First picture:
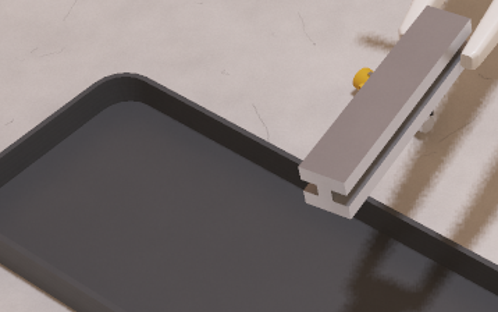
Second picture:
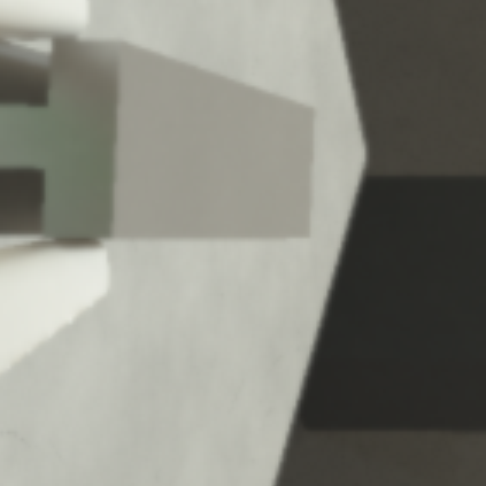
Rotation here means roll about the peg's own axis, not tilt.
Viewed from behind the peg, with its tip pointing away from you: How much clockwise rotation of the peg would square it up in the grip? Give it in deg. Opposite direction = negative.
-6

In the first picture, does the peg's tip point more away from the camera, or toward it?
Toward
